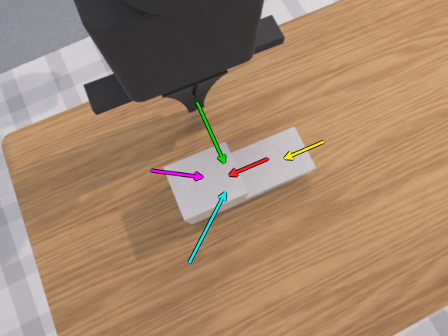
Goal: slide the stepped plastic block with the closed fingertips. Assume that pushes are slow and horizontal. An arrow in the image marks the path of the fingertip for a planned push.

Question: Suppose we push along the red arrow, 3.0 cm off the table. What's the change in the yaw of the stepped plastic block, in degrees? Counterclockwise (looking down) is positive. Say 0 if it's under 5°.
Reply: 0
